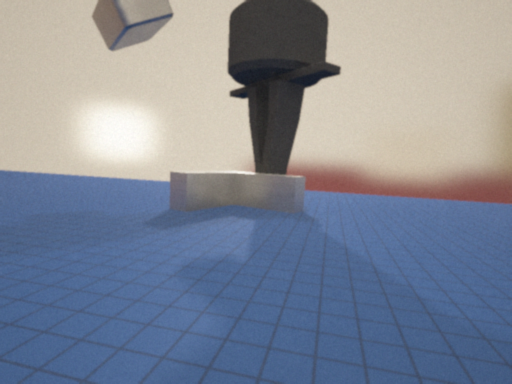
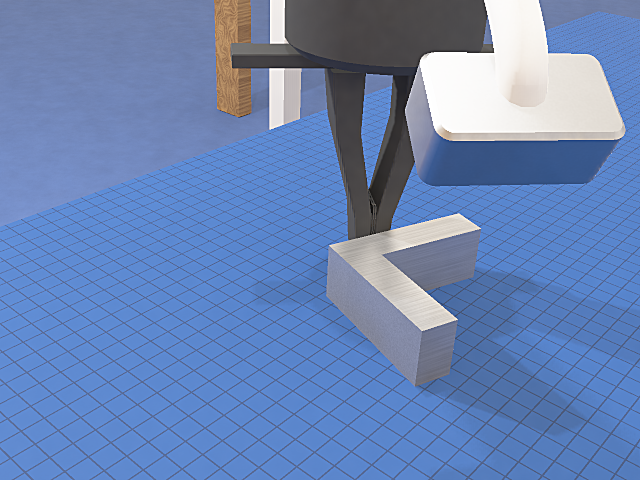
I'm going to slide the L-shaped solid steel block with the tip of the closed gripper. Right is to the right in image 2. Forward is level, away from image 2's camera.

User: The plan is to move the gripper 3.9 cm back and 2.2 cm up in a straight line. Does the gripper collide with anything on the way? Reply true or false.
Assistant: true
